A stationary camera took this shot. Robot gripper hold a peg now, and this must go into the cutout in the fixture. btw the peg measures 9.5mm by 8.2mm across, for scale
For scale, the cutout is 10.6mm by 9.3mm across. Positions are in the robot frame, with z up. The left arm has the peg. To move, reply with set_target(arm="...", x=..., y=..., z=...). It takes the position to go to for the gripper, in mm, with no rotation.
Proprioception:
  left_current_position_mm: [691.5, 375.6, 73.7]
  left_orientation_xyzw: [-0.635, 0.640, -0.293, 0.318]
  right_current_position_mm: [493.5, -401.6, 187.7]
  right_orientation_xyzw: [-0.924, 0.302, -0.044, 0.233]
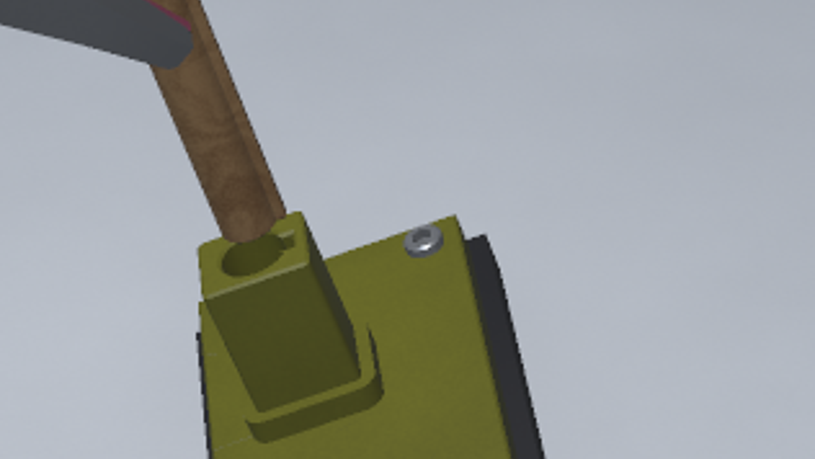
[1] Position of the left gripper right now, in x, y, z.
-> [691.5, 375.6, 73.7]
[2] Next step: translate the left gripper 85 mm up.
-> set_target(arm="left", x=691.5, y=375.6, z=158.7)
